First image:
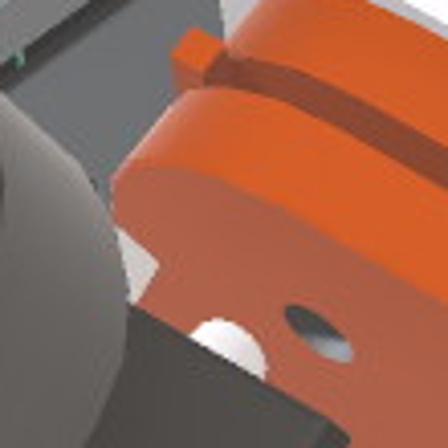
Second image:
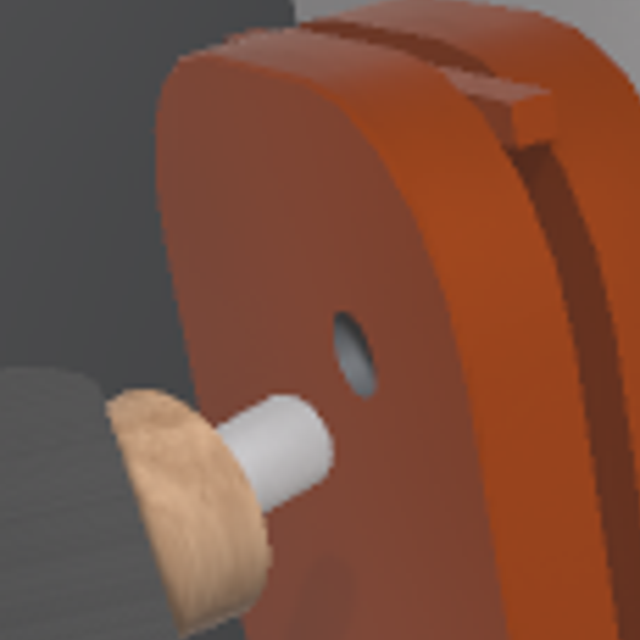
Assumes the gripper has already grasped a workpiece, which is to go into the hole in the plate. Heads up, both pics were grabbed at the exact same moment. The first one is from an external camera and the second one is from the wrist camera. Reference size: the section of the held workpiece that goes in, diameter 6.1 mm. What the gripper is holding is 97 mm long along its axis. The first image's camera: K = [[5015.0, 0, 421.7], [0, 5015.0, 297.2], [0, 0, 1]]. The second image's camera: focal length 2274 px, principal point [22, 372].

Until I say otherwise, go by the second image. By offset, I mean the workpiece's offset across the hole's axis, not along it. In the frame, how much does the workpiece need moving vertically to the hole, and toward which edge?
4.1 mm, toward the top edge
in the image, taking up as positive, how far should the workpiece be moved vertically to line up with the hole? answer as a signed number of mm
+4.1 mm
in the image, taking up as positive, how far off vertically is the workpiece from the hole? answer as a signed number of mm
-4.1 mm
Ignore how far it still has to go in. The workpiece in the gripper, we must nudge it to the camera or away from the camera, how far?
Away from the camera, 10.7 mm.
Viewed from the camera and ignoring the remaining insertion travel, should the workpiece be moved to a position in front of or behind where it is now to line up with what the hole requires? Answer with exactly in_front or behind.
behind
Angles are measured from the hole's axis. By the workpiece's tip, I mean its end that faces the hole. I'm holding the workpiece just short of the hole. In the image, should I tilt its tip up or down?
Down
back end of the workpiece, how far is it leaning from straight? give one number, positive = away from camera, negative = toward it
-18.3°
